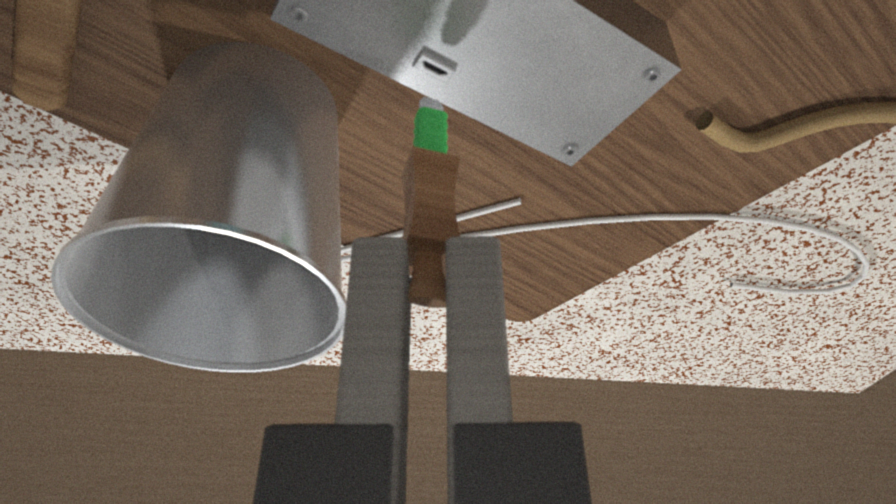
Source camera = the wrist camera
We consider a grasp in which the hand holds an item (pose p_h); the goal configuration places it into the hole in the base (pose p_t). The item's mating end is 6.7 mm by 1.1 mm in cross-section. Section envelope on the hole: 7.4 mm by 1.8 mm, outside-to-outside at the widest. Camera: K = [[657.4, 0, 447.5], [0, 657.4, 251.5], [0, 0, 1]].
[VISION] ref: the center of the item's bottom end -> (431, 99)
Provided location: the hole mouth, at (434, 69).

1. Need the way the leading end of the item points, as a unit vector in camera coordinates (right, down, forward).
[-0.01, -0.80, 0.60]
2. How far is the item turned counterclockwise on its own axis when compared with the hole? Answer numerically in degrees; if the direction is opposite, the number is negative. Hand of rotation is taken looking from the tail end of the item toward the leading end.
15
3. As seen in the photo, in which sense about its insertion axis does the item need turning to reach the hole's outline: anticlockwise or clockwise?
clockwise
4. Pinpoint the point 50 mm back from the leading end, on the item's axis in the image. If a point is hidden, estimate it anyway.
(428, 248)
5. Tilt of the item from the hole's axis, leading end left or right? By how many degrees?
0 deg
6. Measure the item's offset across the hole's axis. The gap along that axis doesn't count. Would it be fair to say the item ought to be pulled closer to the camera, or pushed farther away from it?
pulled
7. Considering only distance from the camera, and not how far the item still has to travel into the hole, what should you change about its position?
Move it closer to the camera
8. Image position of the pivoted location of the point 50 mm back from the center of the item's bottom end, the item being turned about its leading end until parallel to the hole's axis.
(428, 249)
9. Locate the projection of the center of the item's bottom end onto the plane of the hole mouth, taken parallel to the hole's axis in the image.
(431, 80)
